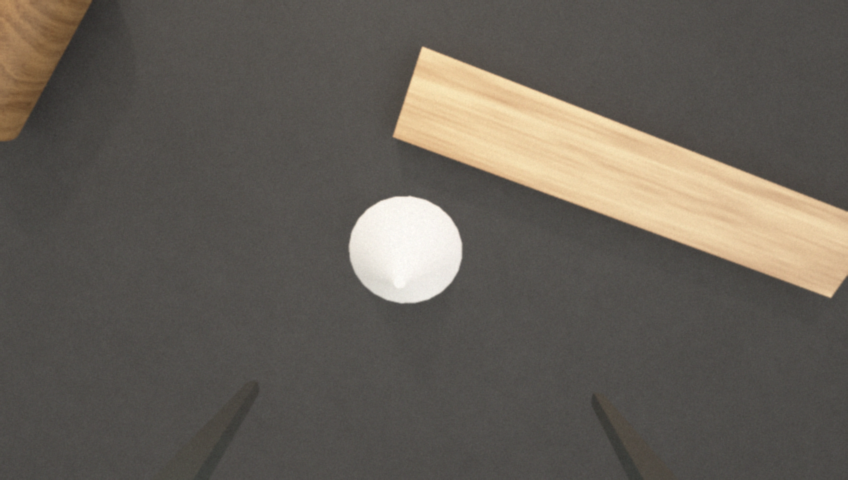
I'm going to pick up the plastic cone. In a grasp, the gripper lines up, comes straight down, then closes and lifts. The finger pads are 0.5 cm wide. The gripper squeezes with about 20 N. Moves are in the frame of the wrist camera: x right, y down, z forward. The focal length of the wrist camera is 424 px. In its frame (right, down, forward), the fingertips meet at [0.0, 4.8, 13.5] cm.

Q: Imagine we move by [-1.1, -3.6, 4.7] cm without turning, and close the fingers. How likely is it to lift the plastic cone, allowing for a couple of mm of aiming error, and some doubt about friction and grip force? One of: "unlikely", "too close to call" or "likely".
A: unlikely
